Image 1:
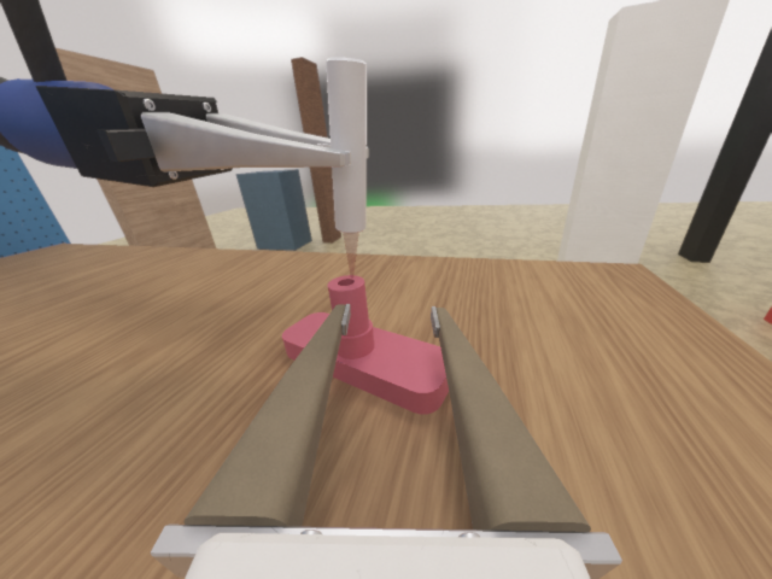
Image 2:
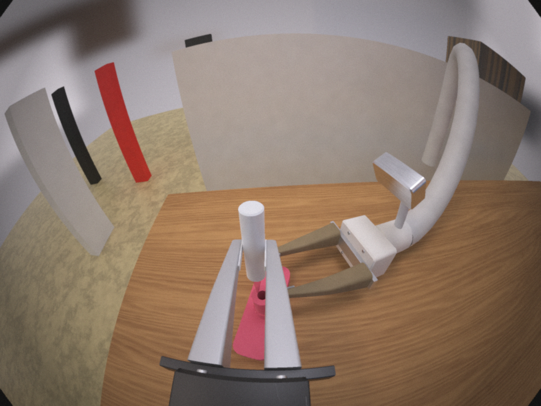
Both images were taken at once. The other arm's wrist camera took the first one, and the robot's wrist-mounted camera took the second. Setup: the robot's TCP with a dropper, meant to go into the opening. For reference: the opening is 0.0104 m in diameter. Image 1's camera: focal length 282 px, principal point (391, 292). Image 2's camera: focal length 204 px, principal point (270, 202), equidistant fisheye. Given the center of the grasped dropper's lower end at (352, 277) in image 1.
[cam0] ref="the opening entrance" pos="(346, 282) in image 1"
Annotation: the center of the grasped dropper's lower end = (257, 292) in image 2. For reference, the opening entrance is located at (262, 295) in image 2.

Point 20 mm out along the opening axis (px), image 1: (341, 250)
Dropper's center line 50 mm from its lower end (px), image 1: (349, 194)
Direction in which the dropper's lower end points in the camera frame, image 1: [-0.05, 0.84, 0.54]
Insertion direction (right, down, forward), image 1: [0.06, 0.89, 0.45]
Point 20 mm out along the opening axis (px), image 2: (260, 287)
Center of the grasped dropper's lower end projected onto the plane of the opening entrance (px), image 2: (258, 293)
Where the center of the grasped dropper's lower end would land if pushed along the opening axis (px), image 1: (352, 279)

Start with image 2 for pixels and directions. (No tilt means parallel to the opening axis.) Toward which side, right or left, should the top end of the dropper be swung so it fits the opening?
left

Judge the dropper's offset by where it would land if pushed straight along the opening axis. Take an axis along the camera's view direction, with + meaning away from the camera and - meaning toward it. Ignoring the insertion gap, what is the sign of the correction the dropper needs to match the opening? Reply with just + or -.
-

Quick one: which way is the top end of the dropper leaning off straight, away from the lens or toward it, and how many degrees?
Away from the lens, 7°

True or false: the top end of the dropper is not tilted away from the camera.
False

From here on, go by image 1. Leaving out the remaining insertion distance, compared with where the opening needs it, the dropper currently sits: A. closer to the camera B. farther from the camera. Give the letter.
B

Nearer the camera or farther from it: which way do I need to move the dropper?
Nearer the camera.
